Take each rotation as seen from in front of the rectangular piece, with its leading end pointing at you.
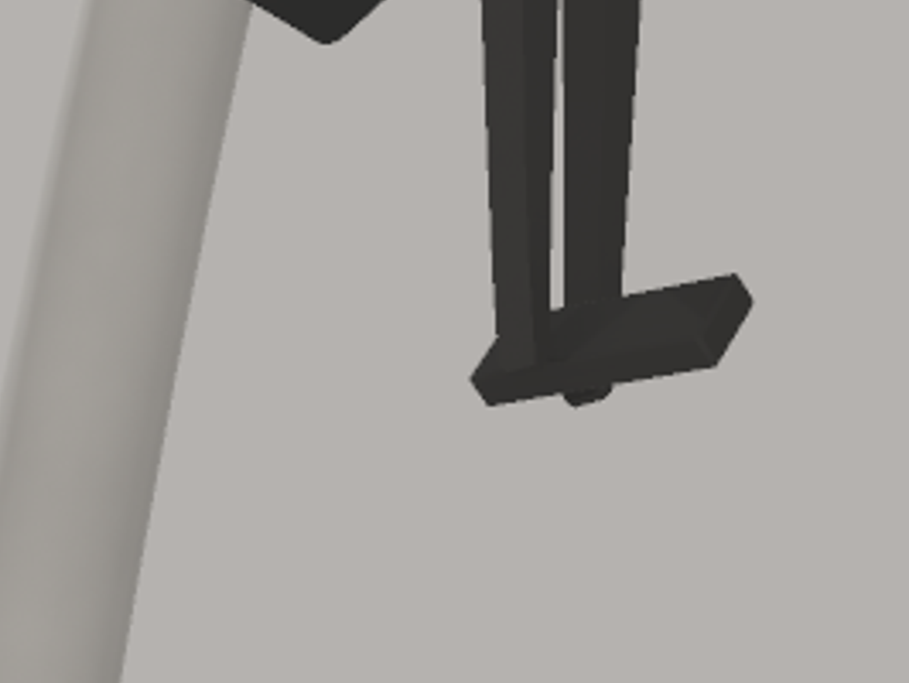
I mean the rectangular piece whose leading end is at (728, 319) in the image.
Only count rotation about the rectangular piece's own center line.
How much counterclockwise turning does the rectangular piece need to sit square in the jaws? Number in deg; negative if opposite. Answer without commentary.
31.0
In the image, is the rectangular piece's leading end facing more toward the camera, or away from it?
Toward
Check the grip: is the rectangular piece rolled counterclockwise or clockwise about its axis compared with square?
Clockwise
